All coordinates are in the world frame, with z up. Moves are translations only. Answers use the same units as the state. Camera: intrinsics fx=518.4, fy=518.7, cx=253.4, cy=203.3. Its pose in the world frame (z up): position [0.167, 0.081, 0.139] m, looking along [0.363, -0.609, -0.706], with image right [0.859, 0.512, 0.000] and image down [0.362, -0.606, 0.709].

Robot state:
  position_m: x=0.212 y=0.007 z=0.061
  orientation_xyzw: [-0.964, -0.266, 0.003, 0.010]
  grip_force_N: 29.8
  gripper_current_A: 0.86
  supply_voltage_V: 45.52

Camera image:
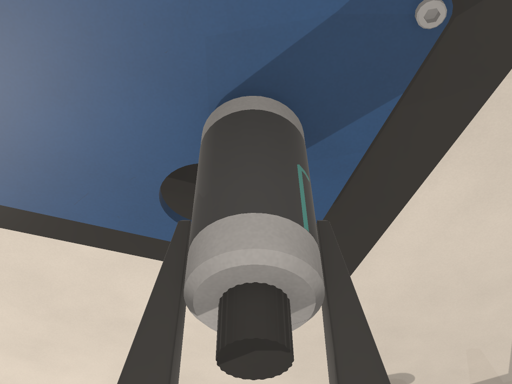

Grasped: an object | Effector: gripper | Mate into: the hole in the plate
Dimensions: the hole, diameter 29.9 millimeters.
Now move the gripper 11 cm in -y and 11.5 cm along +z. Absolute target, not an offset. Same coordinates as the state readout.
x=0.212 y=-0.103 z=0.176
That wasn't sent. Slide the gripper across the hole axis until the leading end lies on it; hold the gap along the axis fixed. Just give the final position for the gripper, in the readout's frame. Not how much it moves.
x=0.213 y=-0.023 z=0.061
